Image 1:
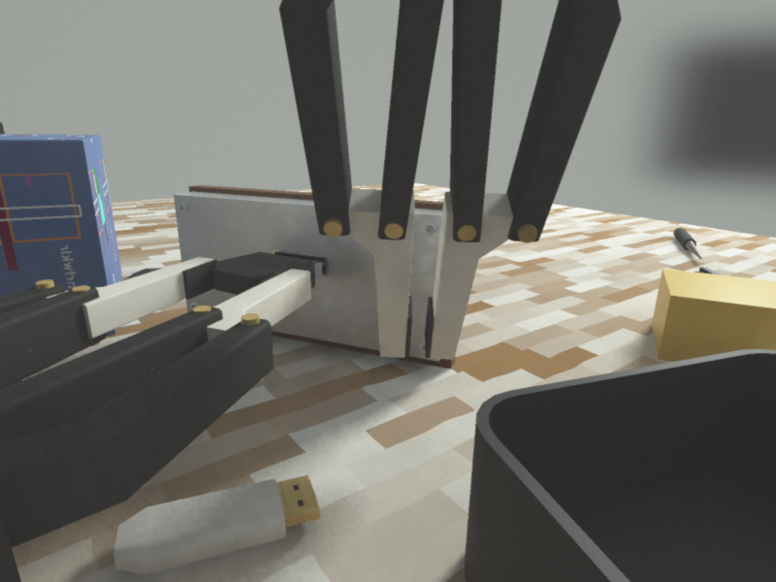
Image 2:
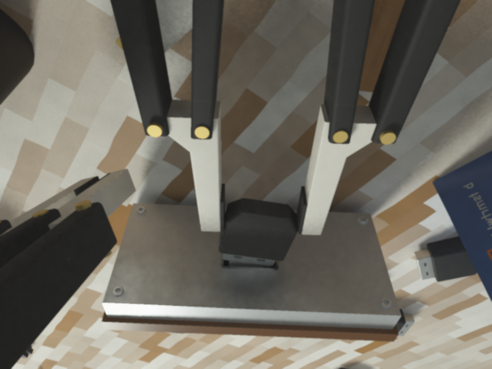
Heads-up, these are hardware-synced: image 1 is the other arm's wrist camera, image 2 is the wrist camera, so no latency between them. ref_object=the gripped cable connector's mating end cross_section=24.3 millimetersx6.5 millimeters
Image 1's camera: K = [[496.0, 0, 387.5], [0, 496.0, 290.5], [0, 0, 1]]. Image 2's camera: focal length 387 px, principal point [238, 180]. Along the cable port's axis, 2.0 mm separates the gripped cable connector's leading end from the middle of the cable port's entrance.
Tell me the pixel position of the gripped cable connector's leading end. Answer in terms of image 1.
[299, 265]

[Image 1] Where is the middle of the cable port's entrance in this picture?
[299, 262]

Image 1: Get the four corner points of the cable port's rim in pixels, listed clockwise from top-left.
[274, 251], [325, 257], [326, 274], [275, 267]

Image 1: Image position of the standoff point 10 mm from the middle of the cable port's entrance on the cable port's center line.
[287, 268]

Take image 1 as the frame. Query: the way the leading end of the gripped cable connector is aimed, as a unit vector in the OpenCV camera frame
[0.50, -0.22, 0.84]

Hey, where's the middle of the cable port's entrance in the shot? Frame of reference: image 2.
[249, 260]

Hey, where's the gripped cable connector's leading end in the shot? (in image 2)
[247, 257]

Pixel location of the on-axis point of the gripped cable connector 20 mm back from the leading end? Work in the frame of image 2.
[257, 232]

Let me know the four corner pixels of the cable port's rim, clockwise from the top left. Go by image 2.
[223, 253], [275, 255], [276, 268], [222, 266]

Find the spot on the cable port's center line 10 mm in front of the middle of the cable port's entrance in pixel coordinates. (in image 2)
[250, 248]

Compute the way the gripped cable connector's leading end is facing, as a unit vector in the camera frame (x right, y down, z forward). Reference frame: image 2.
[-0.18, 0.69, 0.70]

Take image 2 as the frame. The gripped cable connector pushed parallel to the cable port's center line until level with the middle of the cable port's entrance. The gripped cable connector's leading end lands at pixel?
[247, 259]

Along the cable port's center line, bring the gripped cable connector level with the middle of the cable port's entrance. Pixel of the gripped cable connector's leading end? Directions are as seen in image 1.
[301, 264]

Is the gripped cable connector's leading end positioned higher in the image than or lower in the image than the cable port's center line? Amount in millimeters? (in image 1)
1.0 mm lower

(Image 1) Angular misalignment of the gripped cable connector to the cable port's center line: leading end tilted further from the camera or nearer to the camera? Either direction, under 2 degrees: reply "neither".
nearer

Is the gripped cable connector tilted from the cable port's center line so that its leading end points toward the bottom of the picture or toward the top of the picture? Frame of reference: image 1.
down

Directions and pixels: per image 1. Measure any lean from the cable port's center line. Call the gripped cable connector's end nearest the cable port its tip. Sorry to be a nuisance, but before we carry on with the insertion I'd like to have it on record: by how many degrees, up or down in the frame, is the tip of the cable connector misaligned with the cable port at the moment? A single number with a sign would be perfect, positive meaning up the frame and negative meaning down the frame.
-6°

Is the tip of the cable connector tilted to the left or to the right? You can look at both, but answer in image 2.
The tip is tilted to the left.

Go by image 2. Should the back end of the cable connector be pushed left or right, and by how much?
Left, 9°
